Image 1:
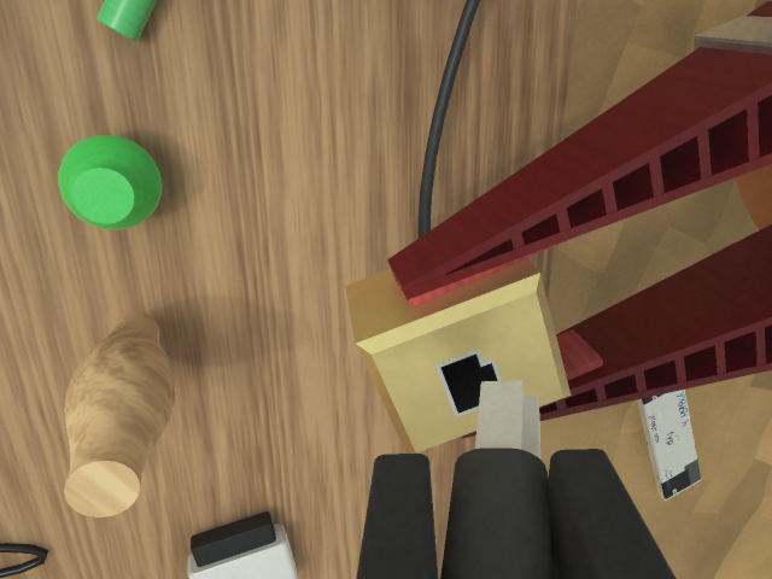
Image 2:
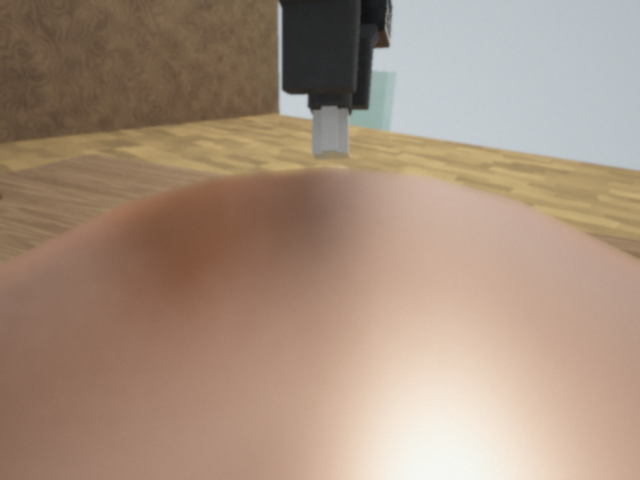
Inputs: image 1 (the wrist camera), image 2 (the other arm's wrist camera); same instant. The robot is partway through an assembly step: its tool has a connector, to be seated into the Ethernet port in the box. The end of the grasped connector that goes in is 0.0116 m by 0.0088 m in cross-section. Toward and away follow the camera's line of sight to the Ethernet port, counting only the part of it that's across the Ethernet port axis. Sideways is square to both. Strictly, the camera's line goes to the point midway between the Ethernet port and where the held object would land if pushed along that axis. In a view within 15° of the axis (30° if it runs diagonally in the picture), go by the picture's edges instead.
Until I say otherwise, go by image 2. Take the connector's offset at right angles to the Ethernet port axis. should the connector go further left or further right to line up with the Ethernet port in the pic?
further left

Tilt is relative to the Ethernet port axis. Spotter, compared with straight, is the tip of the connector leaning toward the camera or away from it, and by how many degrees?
Toward the camera, 21°

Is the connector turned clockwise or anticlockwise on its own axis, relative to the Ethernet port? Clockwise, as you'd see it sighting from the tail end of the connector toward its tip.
Clockwise

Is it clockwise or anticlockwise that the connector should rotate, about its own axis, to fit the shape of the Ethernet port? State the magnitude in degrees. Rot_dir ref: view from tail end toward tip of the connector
7 degrees anticlockwise

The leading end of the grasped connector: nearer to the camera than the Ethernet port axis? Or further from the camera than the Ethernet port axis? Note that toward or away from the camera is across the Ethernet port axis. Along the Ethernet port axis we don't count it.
Nearer
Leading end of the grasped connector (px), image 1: (505, 405)
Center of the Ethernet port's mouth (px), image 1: (467, 384)
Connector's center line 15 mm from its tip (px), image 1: (502, 477)
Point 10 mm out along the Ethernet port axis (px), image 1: (481, 418)
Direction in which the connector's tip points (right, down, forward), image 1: [0.19, -0.56, 0.81]
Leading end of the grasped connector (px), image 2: (331, 156)
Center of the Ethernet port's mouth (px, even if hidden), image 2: (321, 192)
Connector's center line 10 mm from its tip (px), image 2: (331, 127)
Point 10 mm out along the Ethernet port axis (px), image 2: (321, 163)
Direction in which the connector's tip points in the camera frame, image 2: [0.00, 1.00, -0.09]
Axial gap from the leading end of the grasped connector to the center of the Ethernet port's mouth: 12.6 mm
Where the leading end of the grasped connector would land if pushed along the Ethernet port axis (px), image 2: (330, 194)
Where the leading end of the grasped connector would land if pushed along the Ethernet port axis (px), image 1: (483, 363)
